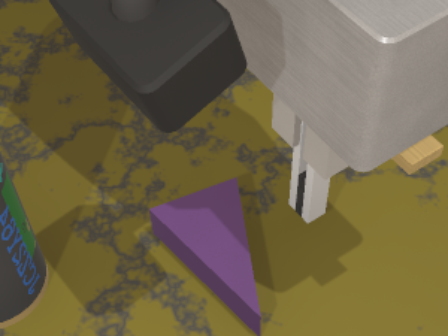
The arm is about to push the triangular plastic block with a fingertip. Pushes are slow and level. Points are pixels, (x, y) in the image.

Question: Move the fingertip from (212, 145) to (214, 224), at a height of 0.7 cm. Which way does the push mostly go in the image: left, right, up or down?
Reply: down

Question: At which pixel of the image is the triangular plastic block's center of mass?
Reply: (215, 243)

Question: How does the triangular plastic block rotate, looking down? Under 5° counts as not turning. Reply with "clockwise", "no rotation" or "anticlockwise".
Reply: no rotation
